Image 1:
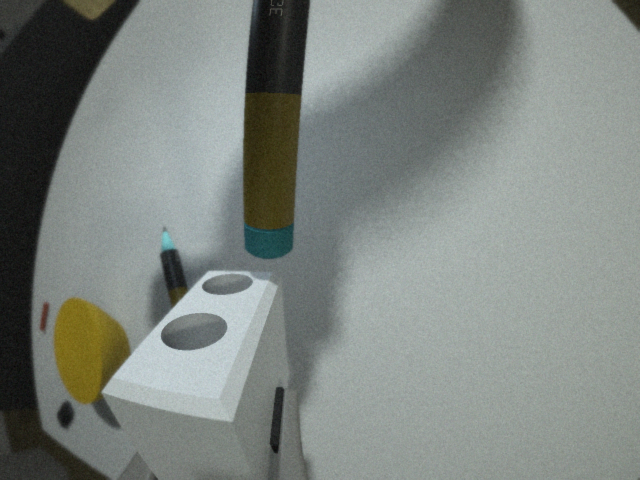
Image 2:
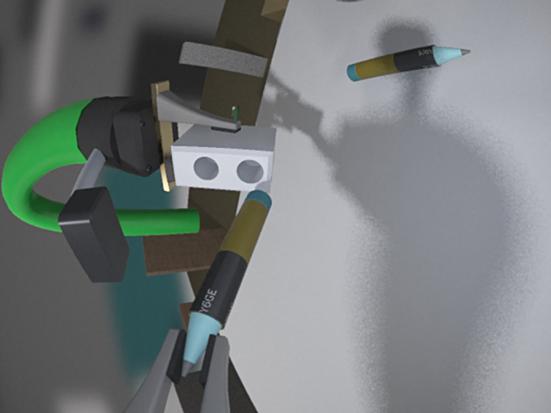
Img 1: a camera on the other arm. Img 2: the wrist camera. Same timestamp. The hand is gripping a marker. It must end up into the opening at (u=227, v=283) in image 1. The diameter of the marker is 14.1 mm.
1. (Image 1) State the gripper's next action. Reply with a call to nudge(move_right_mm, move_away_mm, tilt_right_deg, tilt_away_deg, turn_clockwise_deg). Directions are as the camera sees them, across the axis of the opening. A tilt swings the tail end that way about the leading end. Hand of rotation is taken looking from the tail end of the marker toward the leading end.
nudge(-12.9, -3.2, -2, 11, 0)
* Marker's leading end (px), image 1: (268, 248)
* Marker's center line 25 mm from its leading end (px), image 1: (270, 162)
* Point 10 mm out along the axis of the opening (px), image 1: (223, 249)
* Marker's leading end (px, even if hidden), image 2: (259, 199)
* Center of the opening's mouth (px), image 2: (249, 171)
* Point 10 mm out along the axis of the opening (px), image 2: (247, 181)
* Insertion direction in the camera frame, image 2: [0.03, -0.59, 0.81]
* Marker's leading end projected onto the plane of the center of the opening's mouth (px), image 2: (261, 191)
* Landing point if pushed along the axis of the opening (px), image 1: (270, 275)

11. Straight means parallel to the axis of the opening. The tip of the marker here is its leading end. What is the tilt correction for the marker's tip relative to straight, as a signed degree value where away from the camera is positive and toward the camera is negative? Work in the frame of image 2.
+6°

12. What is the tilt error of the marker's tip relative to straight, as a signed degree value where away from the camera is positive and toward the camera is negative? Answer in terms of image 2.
-6°
